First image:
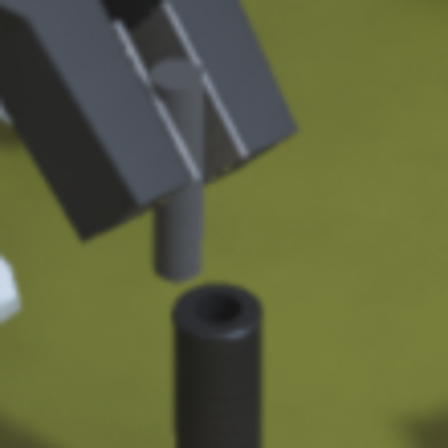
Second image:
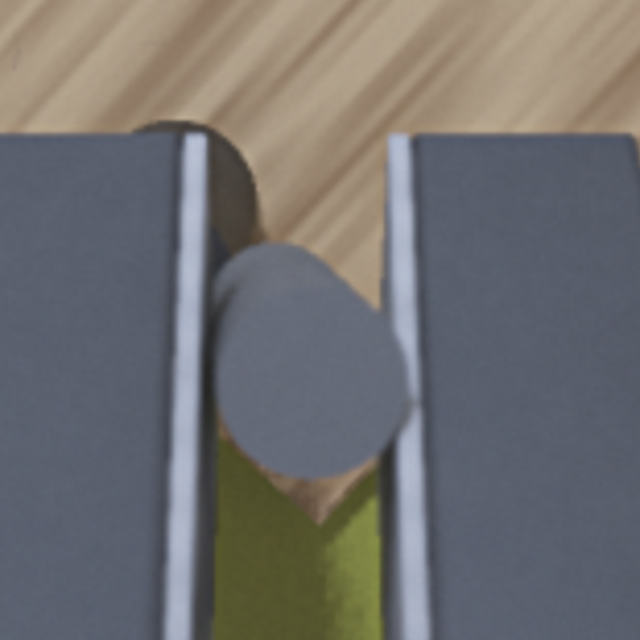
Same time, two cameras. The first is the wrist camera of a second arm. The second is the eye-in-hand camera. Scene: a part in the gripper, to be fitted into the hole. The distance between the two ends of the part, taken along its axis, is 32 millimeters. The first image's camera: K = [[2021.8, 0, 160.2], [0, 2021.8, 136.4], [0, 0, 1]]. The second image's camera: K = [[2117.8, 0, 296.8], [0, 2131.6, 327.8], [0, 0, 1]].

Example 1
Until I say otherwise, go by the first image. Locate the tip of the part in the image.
(177, 265)
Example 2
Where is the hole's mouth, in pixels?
(217, 308)
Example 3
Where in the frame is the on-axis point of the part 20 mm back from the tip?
(177, 148)
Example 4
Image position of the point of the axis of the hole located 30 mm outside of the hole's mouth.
(217, 127)
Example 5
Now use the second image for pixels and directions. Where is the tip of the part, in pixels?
(276, 310)
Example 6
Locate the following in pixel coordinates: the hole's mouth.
(125, 303)
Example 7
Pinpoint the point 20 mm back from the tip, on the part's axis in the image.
(296, 349)
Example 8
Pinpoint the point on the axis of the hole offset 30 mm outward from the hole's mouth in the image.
(68, 419)
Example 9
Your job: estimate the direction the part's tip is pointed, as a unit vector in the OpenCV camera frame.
[-0.05, -0.09, 0.99]
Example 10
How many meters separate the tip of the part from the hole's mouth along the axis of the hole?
0.0123 m
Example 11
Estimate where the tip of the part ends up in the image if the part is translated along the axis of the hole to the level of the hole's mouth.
(278, 273)
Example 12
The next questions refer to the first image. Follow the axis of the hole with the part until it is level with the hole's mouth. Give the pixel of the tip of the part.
(178, 338)
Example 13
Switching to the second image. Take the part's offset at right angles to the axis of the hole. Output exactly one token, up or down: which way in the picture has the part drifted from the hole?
up
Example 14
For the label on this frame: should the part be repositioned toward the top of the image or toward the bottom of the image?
Bottom
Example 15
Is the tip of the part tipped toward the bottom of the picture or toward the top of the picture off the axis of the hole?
Down
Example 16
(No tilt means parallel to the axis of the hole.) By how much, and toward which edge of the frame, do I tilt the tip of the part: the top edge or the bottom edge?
5° toward the top edge
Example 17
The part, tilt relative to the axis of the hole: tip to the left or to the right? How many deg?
3 deg left
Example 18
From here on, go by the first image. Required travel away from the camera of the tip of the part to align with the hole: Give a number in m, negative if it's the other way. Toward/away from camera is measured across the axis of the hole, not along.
0.0067
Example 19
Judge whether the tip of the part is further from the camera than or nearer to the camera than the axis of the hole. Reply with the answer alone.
Nearer
